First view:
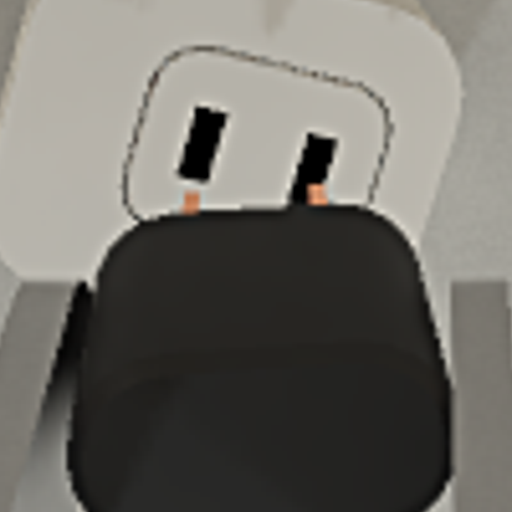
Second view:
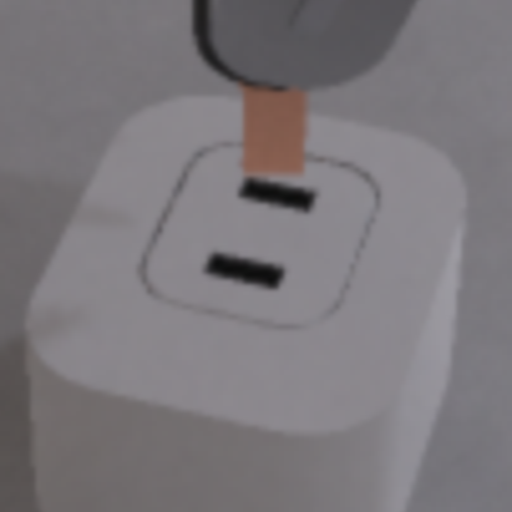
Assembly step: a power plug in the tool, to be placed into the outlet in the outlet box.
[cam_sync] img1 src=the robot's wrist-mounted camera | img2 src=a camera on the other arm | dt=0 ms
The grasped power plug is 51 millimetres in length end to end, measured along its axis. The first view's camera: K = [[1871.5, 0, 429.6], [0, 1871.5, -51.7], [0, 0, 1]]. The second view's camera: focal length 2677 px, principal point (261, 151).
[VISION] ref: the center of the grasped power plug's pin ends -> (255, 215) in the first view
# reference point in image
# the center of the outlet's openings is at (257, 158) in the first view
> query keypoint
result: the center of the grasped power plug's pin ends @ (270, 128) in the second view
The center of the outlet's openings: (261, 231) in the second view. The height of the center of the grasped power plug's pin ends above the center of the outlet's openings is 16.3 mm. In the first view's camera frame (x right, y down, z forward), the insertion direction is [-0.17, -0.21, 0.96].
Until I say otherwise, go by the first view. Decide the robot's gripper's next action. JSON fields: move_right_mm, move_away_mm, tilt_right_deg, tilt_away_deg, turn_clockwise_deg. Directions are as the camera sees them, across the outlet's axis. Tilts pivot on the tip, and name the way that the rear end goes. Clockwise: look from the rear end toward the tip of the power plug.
{"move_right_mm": 1.7, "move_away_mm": -0.2, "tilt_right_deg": 4, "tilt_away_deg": 1, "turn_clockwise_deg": 19}
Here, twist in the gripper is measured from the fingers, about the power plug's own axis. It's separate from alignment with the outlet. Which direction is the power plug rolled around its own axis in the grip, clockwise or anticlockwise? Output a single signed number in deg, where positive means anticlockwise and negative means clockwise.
1
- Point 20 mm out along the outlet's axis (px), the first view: (274, 222)
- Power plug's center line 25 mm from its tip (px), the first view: (260, 314)
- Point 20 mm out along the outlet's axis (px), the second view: (265, 91)
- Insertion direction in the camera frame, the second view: [-0.02, 0.75, 0.66]
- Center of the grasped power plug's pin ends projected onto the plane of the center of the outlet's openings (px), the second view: (267, 241)
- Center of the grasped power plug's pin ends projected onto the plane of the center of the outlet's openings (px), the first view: (243, 164)
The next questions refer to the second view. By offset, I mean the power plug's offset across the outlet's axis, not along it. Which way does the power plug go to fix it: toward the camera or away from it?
Away from the camera, 1.6 mm.
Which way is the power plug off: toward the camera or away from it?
Toward the camera, 1.6 mm.
